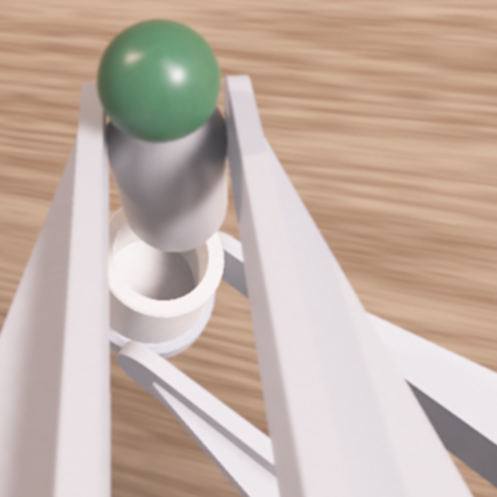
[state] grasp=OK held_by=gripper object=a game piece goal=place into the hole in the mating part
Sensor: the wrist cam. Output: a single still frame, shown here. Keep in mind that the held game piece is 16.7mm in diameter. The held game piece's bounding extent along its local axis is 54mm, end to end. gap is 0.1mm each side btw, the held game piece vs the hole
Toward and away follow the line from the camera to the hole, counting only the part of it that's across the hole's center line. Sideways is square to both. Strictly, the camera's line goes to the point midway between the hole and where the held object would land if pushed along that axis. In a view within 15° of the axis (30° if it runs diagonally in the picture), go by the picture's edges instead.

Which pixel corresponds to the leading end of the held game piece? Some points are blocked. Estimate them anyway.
[174, 201]
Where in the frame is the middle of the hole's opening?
[161, 253]
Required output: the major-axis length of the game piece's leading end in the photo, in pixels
98
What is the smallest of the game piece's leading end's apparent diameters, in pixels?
93
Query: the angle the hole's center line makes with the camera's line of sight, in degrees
22
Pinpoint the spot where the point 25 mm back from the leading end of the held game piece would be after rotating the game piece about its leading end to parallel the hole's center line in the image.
[200, 131]
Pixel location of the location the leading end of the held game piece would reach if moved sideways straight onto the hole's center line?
[176, 213]
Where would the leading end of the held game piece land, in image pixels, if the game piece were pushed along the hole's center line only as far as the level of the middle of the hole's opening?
[159, 242]
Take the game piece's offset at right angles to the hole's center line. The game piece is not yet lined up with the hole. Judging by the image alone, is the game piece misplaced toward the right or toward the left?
Toward the left
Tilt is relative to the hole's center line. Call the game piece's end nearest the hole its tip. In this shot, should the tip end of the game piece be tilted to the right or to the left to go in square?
It should be tilted to the left.
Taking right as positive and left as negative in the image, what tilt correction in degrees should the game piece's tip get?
-8°
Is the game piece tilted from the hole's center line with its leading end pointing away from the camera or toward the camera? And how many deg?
8° away
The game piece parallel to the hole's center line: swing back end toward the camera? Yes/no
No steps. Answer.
no
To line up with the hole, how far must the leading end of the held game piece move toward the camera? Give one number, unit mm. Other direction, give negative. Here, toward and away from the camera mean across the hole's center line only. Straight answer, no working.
2
